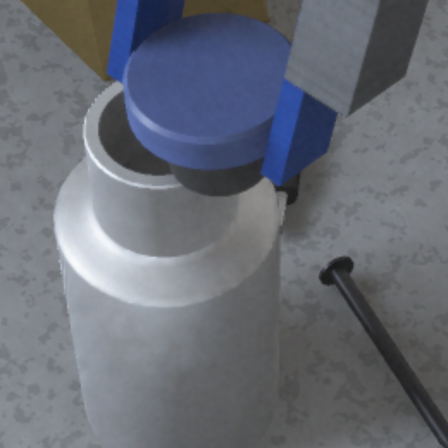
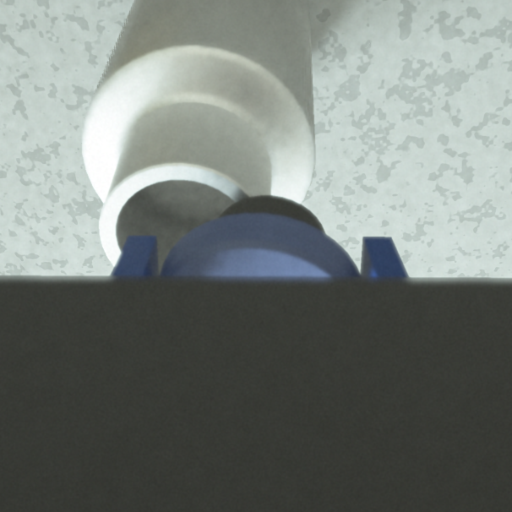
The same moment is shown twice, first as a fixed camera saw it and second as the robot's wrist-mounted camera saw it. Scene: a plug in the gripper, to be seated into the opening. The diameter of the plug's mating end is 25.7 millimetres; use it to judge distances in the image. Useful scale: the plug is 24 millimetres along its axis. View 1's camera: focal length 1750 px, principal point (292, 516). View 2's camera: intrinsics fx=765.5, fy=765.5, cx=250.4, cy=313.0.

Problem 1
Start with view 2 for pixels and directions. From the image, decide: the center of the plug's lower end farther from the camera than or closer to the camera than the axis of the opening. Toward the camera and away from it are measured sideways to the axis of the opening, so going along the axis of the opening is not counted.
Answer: closer

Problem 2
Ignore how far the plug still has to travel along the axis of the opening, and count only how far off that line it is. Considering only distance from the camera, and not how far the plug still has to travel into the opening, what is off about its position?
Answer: It is too close to the camera

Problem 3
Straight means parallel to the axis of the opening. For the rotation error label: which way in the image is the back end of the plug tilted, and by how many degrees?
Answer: Left, 4°

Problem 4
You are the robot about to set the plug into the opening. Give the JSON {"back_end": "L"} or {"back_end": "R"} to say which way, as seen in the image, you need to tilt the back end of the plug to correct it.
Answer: {"back_end": "R"}
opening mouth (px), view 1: (159, 127)
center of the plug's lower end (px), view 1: (221, 157)
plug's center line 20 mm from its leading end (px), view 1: (213, 88)
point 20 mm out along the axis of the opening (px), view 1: (154, 61)
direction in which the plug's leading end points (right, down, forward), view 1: [0.04, 0.51, 0.86]
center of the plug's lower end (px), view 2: (269, 244)
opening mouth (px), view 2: (184, 238)
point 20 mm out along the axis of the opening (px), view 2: (171, 306)
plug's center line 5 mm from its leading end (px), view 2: (266, 260)
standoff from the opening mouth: 0.0019 m
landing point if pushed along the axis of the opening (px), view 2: (269, 238)
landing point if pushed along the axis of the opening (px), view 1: (221, 163)

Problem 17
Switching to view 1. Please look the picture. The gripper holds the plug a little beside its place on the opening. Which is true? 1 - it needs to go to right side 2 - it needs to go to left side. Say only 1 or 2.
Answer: 2

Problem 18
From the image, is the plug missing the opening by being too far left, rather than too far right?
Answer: No
